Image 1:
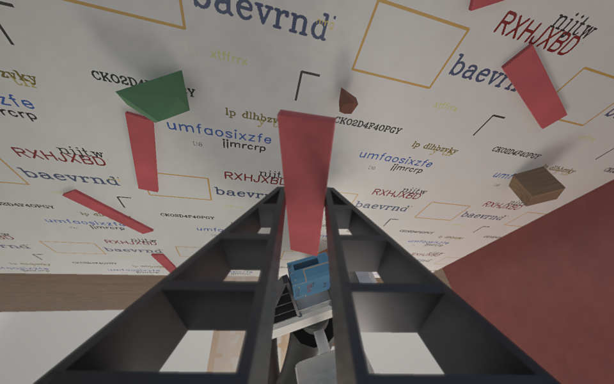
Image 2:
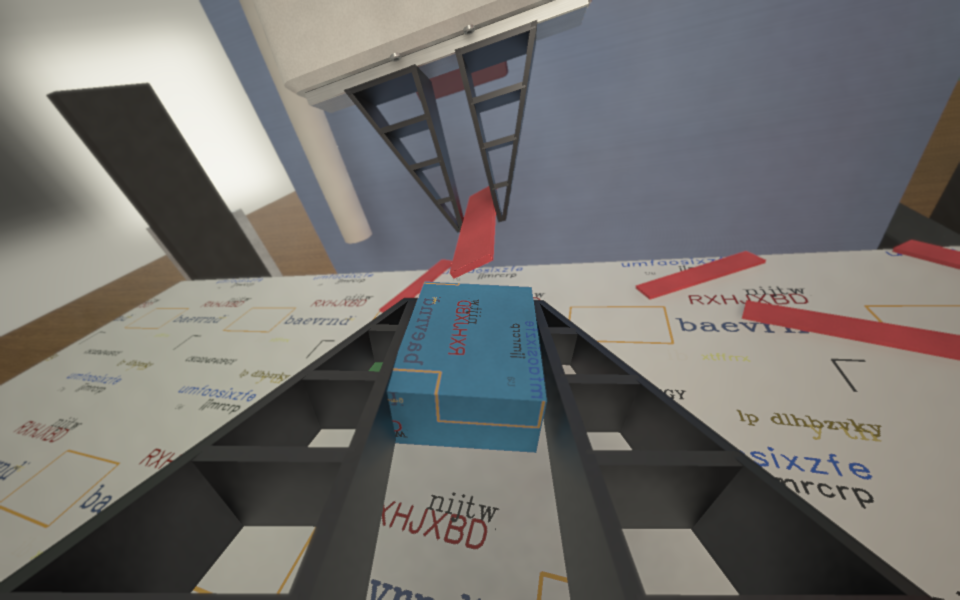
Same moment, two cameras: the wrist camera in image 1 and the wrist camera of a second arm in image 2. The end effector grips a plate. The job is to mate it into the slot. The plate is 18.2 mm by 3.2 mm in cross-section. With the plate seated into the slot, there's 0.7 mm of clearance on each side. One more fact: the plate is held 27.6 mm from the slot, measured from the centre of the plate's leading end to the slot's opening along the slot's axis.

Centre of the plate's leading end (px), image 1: [304, 250]
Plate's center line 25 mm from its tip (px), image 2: [475, 240]
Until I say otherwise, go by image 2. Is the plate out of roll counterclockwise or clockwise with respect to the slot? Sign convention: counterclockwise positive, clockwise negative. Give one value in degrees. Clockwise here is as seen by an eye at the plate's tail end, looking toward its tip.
-31
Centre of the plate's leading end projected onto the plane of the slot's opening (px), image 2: [464, 307]
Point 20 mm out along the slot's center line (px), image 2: [474, 279]
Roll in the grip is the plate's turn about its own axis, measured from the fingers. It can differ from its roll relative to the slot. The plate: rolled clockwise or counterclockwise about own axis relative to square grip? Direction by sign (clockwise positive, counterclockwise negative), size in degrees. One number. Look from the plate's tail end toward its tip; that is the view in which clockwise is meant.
14
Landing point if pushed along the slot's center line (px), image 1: [304, 266]
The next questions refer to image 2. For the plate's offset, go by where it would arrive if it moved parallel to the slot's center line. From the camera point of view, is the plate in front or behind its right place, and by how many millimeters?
In front, 1 mm
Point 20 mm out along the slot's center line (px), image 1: [306, 253]
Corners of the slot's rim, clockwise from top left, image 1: [292, 264], [317, 257], [319, 263], [294, 270]
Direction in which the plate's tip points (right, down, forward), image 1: [-0.02, 0.63, 0.77]
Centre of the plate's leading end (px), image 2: [471, 267]
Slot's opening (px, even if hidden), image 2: [470, 310]
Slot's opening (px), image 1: [306, 264]
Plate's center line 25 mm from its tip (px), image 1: [304, 232]
